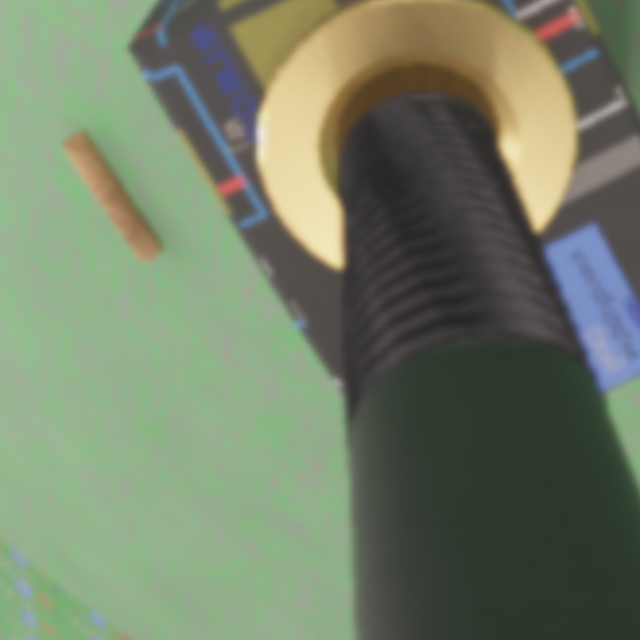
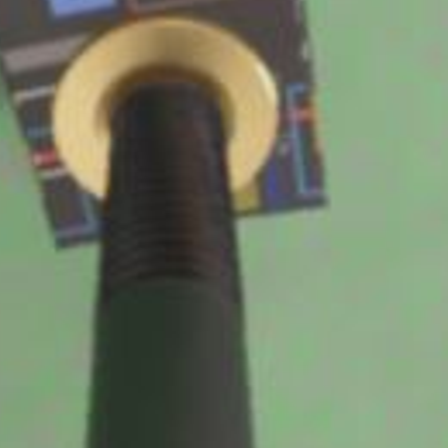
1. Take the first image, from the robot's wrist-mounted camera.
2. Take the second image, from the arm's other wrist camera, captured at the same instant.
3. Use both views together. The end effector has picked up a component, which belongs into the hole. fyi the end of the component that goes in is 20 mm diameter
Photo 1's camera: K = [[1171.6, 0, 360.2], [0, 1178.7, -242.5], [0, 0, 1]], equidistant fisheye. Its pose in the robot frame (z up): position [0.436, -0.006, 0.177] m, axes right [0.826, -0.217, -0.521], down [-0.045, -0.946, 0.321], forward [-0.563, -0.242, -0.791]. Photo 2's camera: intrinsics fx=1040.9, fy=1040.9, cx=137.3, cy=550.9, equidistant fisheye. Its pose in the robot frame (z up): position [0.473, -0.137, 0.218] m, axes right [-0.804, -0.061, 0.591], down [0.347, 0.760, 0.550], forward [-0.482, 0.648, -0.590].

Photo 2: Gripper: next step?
Tilt the component's rear end 2° right, pivoting on its tip. Move the component 0.8 mm farther from the camera. Then slide it straight in.
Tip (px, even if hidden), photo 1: (420, 166)
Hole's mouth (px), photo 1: (419, 148)
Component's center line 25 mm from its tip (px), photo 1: (440, 261)
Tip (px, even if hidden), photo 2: (167, 127)
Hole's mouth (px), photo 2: (165, 123)
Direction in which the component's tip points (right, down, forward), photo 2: [0.02, -0.79, 0.62]
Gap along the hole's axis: 3.4 mm
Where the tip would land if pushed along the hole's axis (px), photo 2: (166, 118)
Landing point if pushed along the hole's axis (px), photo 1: (419, 155)
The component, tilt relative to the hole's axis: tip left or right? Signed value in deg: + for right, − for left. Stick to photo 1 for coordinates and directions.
-2
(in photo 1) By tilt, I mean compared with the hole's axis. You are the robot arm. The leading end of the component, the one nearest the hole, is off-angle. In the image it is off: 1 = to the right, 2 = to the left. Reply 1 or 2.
2
